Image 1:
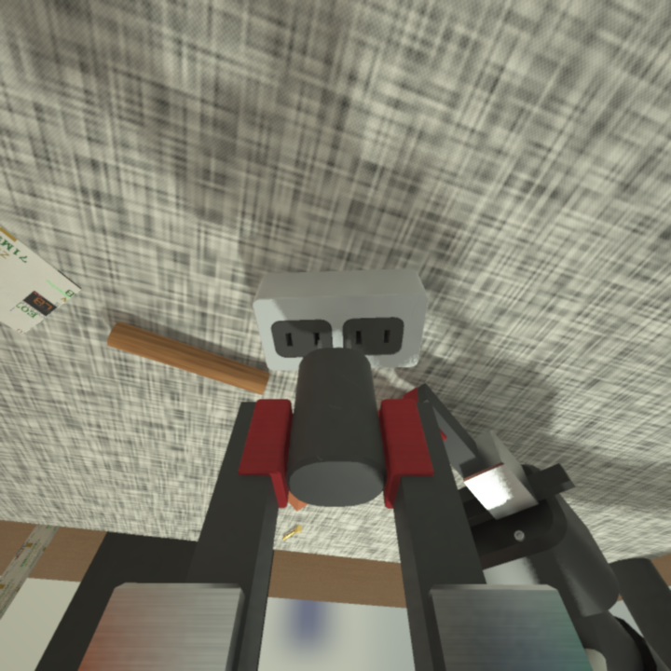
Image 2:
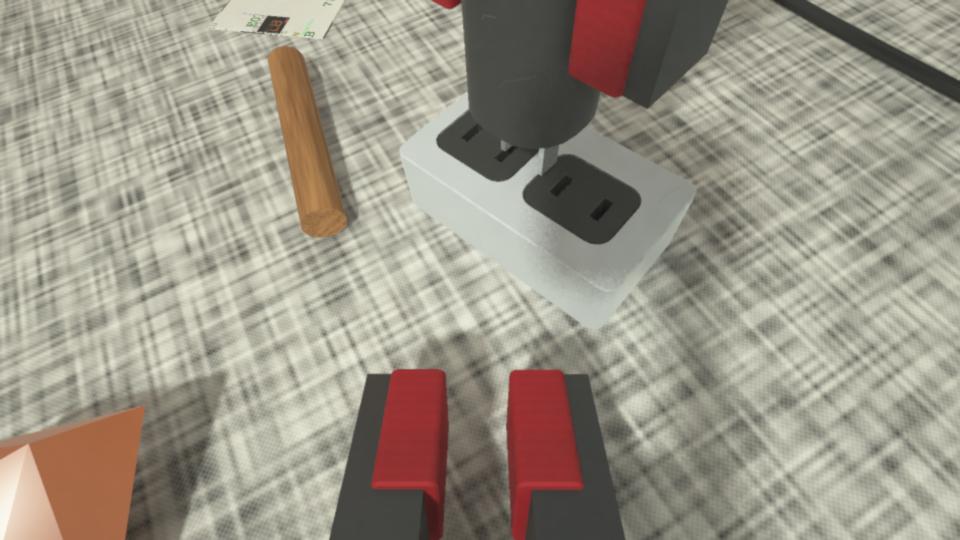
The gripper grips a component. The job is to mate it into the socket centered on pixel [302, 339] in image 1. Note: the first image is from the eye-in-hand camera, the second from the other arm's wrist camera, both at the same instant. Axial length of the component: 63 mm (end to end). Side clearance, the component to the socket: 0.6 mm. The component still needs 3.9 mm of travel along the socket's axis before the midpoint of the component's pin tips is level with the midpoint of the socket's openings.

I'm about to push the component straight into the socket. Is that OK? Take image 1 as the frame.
No. Twist the component 2° anticlockwise, as seen from its tail end. Move the component 14 mm to the left and 1 mm further from the camera. Then slide it straight in.
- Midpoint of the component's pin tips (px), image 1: (334, 344)
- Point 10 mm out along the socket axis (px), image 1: (300, 354)
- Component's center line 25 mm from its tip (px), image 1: (335, 386)
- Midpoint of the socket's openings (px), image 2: (489, 141)
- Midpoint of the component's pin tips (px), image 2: (528, 156)
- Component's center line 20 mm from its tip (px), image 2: (532, 96)
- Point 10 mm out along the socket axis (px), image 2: (487, 114)
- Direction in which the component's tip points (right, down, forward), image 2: [0.04, 0.49, 0.87]
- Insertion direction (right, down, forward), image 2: [0.06, 0.50, 0.87]
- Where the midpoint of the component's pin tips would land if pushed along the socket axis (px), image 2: (527, 166)
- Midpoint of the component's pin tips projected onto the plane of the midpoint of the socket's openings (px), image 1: (334, 339)
